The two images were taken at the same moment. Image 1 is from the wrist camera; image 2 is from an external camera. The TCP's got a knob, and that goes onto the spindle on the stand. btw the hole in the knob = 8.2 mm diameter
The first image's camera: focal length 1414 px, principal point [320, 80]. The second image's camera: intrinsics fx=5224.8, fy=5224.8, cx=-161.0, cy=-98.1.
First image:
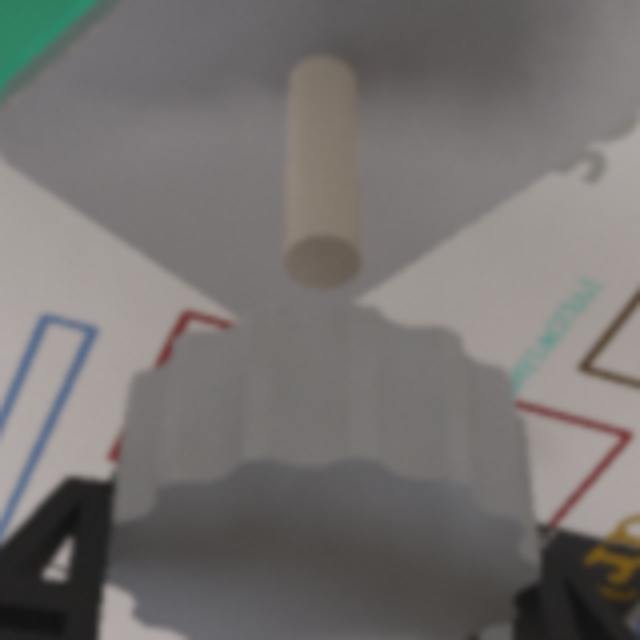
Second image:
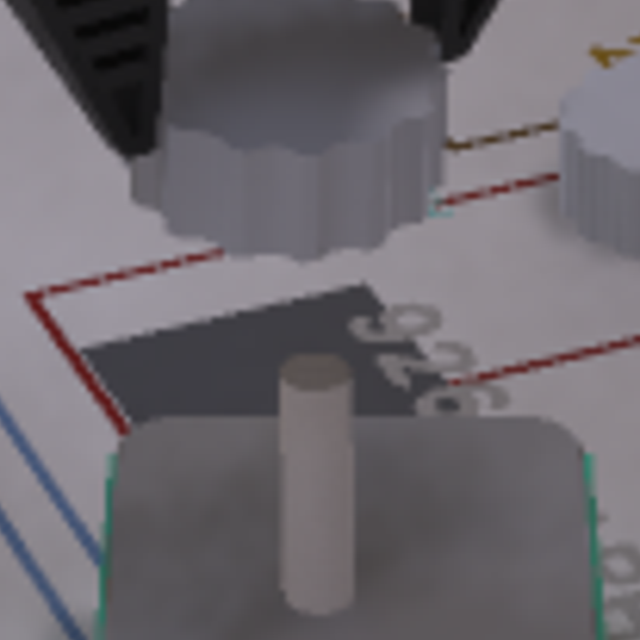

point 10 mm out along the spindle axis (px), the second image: [313, 294]
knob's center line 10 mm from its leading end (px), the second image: [285, 92]
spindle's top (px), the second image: [315, 372]
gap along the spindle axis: 24.1 mm
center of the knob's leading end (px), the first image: [323, 427]
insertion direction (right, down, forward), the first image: [0.00, -0.62, 0.78]

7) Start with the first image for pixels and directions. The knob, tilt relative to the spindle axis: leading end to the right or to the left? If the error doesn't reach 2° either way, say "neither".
neither
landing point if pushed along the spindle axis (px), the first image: [322, 231]
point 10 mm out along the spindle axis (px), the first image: [323, 337]
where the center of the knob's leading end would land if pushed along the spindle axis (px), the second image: [286, 357]
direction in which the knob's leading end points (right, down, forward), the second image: [0.02, 0.85, 0.52]
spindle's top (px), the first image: [322, 262]
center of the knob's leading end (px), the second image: [282, 169]

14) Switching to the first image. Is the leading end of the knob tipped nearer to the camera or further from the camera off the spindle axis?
nearer

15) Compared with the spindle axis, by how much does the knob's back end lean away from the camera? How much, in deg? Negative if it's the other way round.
4.5

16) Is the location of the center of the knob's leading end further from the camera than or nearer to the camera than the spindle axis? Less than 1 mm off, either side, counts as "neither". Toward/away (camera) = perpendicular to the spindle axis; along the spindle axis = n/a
nearer
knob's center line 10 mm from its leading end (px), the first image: [321, 532]
